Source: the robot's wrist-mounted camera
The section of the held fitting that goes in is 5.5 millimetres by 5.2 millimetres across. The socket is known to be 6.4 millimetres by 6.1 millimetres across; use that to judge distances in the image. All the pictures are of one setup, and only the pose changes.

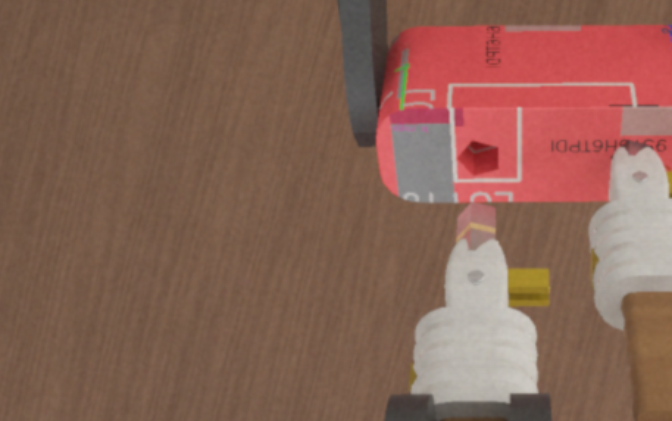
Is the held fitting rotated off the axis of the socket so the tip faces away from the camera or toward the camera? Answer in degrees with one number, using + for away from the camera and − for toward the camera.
0
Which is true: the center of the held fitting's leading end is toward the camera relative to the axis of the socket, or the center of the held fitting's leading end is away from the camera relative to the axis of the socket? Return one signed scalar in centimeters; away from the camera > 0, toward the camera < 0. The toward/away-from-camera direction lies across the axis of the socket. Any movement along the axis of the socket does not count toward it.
0.00

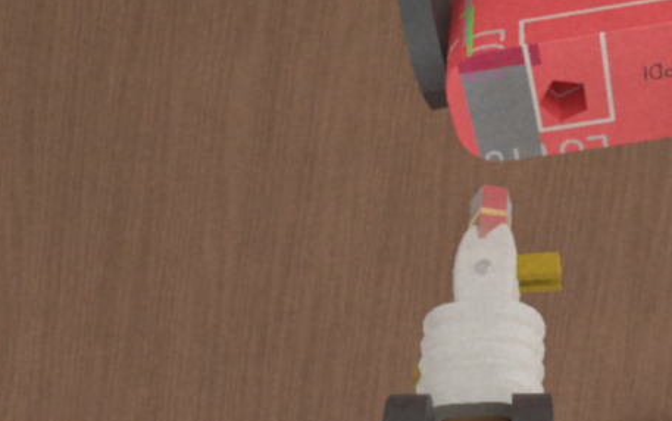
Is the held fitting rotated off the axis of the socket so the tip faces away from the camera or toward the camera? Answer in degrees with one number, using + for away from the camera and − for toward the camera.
-5
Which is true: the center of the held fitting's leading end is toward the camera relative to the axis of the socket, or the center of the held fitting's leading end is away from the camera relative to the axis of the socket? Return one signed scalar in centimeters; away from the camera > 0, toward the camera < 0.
+1.26
